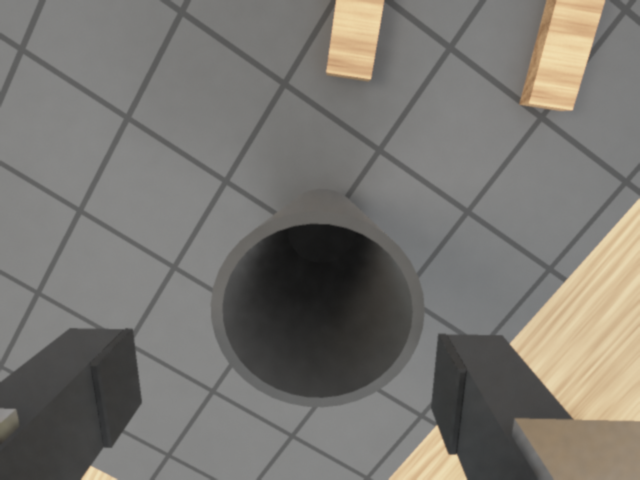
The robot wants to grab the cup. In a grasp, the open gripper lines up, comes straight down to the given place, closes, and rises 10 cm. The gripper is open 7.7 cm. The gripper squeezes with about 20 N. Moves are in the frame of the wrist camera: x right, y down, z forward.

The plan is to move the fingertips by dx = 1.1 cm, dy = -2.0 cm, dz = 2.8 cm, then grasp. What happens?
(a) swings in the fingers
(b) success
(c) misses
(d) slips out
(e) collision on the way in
b

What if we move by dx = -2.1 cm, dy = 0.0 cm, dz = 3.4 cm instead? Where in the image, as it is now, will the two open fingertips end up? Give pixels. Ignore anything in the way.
(120, 335) and (344, 339)

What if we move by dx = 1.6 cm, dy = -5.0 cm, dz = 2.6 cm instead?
(223, 186) and (460, 188)

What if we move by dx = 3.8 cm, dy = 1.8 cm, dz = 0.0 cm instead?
(284, 433) and (581, 439)

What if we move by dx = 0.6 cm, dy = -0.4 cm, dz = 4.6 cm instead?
(208, 318) and (414, 321)

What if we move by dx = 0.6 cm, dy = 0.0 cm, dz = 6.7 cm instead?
(223, 317) and (404, 320)

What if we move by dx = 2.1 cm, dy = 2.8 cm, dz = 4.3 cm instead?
(246, 405) and (457, 409)

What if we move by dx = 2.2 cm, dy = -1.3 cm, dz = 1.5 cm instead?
(236, 305) and (494, 309)

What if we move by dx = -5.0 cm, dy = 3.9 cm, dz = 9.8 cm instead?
(126, 382) and (279, 385)
